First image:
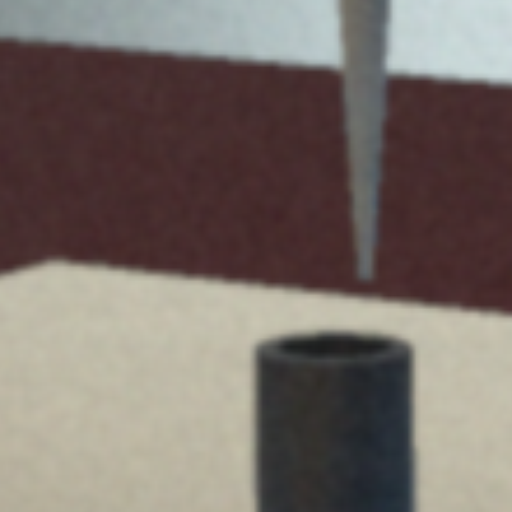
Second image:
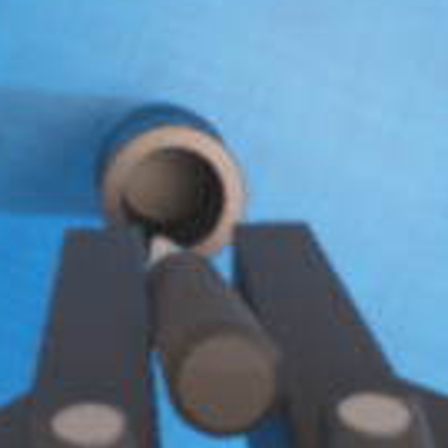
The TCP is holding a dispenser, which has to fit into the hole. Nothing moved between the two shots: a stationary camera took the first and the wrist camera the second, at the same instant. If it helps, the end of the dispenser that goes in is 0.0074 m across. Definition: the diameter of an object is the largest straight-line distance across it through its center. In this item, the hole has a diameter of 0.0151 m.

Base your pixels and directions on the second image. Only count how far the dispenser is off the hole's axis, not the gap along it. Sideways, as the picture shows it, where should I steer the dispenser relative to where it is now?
Further right
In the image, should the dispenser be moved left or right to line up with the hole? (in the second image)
Right
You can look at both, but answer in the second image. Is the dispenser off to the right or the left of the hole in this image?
The left
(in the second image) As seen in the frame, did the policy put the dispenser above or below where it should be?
Below
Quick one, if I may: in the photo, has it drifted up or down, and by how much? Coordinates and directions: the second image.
Down, 5 mm
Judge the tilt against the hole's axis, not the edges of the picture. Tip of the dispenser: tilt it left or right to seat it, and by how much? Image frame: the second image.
Right by 2°
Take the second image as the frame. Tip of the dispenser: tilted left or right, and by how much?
Left by 2°
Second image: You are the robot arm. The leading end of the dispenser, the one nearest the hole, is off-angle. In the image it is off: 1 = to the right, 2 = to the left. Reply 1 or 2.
2
